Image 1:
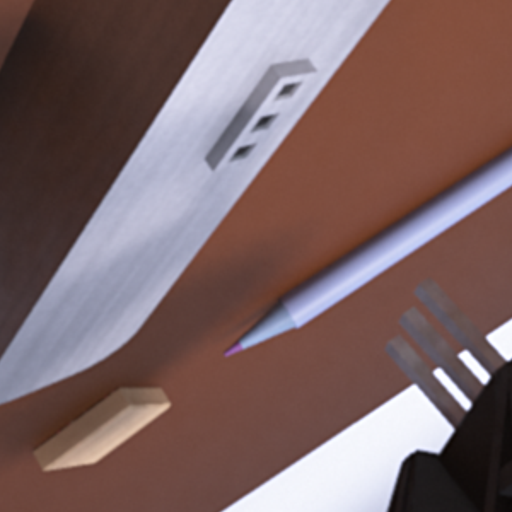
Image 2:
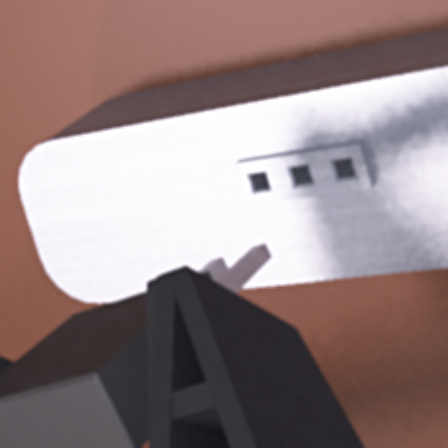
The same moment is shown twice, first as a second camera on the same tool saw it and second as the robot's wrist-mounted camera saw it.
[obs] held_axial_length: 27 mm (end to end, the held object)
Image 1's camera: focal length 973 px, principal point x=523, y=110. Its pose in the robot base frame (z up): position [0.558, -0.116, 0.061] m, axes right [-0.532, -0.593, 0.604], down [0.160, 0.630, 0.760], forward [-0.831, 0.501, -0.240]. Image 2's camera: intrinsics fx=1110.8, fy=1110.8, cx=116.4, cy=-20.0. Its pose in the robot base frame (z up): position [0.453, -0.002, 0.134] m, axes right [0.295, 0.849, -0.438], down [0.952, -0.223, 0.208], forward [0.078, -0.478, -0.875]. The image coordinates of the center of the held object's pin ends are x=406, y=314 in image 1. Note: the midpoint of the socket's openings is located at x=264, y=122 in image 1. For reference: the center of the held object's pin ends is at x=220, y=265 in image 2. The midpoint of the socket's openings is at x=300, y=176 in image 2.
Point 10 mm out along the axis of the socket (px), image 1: x=318, y=198
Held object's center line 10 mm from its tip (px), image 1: x=474, y=390
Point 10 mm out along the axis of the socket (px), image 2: x=272, y=211
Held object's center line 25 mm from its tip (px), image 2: x=57, y=414
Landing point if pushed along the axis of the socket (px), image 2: x=299, y=169
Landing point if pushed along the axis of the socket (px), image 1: x=269, y=121
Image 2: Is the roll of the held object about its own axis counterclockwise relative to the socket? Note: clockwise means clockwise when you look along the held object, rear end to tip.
Yes
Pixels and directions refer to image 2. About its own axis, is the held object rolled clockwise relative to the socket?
No
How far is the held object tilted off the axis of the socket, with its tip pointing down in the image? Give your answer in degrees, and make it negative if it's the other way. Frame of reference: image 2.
-3
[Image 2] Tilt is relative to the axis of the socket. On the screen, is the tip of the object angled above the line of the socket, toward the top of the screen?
Yes
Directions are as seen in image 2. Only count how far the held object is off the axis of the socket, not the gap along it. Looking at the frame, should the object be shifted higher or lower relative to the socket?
Lower
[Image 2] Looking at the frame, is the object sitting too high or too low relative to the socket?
Too high
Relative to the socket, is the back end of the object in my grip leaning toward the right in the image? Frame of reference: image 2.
No
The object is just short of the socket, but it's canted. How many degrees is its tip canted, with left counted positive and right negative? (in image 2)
-8°
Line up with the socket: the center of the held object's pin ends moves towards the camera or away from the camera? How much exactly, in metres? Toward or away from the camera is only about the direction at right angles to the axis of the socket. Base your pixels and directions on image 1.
Towards, 0.0006 m
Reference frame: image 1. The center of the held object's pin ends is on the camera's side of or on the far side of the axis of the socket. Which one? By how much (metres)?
Far side, 0.0006 m
